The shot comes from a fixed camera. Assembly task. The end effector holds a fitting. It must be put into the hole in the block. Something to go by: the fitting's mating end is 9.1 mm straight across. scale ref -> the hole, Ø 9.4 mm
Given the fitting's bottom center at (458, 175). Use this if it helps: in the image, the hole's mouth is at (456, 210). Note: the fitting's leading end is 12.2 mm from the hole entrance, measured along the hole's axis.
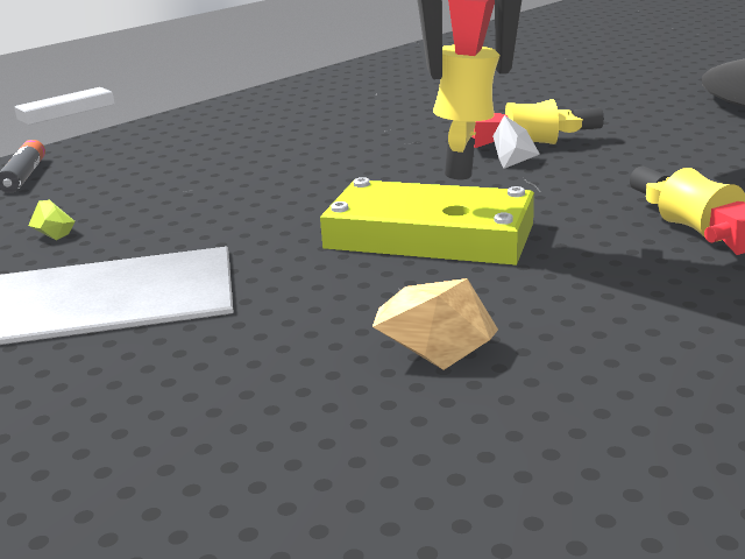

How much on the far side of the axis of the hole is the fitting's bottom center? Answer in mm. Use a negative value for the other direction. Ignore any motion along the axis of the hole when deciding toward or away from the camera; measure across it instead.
1.6

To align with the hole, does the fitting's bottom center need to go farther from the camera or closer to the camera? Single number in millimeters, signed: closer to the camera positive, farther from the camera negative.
1.6

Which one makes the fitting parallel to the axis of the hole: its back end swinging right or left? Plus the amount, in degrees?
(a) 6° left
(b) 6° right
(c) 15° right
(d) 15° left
a

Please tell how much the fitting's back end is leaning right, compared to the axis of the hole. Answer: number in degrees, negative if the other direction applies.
6
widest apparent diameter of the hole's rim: 27 px
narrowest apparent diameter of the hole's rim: 10 px
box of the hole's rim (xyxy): [442, 205, 470, 215]
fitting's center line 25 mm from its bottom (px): (464, 102)
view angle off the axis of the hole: 67°
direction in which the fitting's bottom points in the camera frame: [-0.04, 0.89, 0.45]
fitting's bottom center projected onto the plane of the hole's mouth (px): (458, 208)
